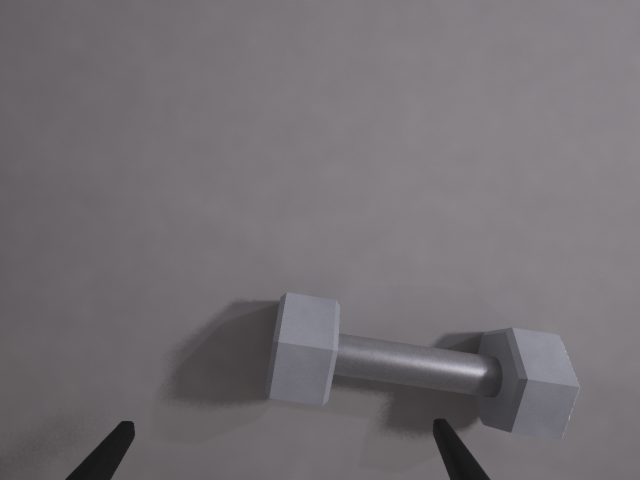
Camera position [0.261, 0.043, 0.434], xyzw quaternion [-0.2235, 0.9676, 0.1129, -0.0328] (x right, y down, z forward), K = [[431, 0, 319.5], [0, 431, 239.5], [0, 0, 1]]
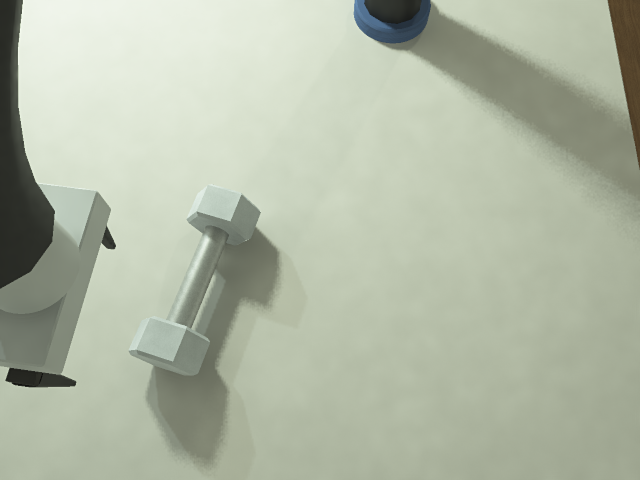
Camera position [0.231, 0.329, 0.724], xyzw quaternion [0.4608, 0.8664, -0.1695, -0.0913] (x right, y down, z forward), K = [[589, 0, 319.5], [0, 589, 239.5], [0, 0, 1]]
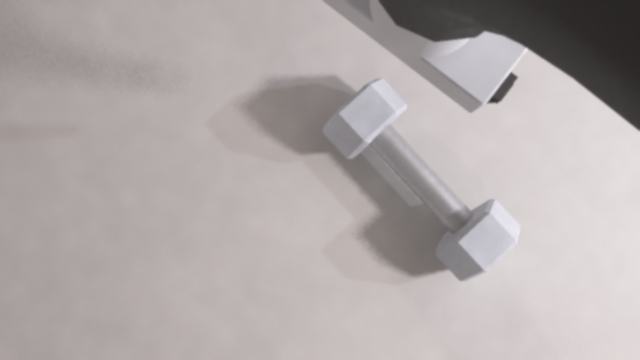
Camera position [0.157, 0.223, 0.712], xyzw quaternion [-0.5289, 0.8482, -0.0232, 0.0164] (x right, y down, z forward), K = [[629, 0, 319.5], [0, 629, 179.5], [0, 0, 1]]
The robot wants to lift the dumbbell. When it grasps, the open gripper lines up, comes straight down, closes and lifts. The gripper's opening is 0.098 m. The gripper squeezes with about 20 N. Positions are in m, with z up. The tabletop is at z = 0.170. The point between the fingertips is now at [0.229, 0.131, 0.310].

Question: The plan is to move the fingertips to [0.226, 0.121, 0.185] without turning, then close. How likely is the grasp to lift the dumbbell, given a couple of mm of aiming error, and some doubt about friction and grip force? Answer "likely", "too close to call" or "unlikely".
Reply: unlikely

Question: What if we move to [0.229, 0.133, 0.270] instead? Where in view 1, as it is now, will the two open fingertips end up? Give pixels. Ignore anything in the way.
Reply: [171, 370] and [404, 368]

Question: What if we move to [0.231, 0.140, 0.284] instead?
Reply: [148, 399] and [398, 398]
